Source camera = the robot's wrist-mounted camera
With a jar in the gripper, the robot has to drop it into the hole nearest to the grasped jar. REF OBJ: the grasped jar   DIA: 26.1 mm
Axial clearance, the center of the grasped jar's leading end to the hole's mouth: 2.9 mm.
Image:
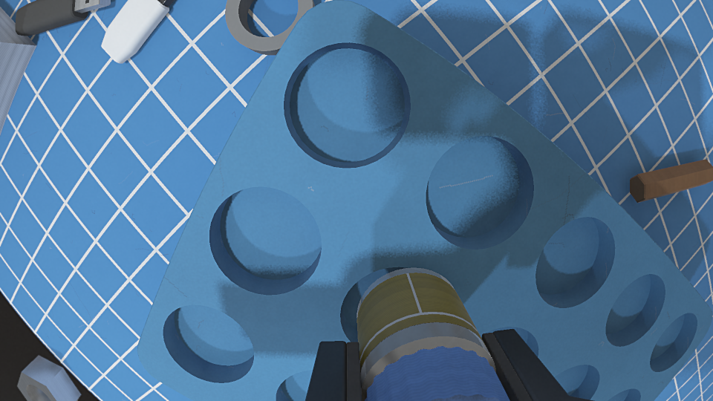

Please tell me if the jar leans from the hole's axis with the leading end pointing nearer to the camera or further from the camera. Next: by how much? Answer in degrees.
0.0°
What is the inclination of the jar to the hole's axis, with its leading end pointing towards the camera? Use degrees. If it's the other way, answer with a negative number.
0.0
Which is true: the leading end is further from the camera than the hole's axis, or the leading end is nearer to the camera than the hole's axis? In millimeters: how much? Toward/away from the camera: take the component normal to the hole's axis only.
Nearer, 2.5 mm
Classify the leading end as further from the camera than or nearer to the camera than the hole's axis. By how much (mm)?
Nearer, 2.5 mm
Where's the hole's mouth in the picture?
[394, 315]
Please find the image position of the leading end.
[407, 310]
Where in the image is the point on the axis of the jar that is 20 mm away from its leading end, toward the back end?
[421, 358]
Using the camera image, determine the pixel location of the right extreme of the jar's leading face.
[449, 299]
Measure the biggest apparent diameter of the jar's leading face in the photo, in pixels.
86 px
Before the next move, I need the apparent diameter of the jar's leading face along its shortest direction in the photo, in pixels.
71 px
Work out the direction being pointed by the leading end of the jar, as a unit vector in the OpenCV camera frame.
[-0.02, -0.25, 0.97]
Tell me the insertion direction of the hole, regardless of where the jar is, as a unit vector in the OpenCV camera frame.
[-0.02, -0.25, 0.97]
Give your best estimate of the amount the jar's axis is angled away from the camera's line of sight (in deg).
32.6°
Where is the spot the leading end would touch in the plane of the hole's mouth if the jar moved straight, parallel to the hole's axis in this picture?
[406, 304]
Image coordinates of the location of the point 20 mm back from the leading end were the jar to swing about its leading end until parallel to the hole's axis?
[421, 358]
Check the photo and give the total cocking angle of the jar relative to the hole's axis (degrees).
0.0°
